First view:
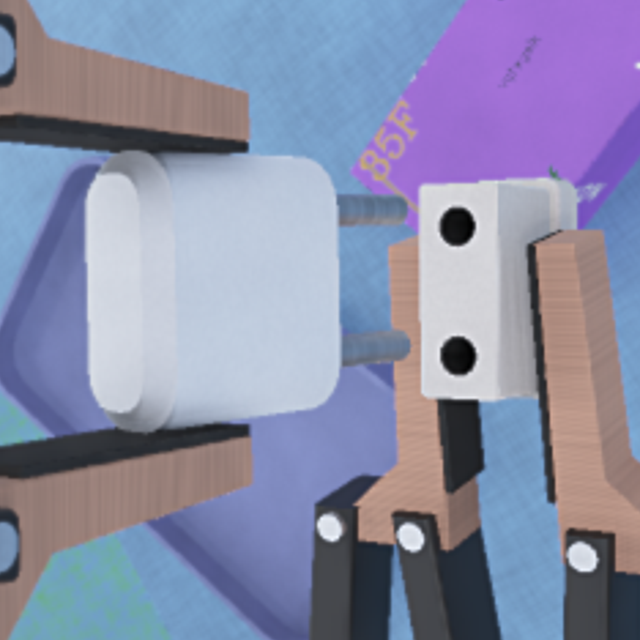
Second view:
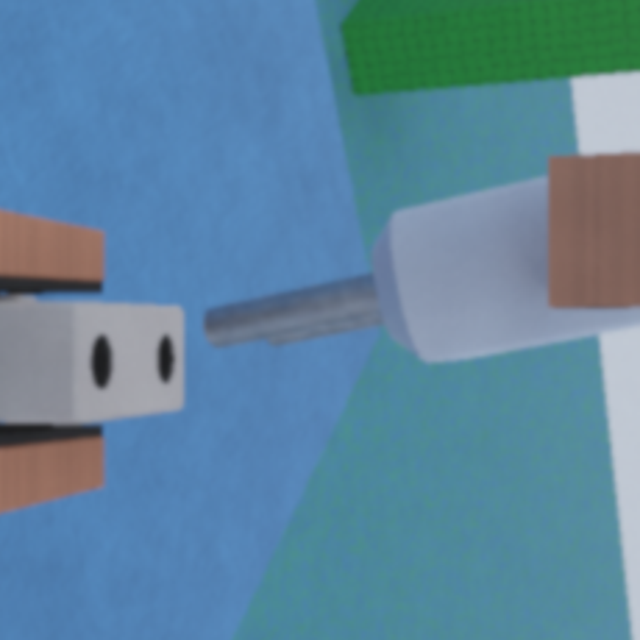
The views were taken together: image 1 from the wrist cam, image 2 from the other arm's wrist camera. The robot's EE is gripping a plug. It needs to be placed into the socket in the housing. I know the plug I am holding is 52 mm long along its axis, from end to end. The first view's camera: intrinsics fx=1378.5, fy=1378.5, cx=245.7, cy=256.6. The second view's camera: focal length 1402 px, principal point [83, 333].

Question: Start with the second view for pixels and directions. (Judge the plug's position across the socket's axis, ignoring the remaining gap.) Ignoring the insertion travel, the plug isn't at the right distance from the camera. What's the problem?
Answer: It's too far from the camera.
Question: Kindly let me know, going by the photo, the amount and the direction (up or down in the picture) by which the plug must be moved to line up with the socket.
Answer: Down, 3.5 mm
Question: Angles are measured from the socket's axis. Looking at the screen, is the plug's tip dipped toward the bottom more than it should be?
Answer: Yes
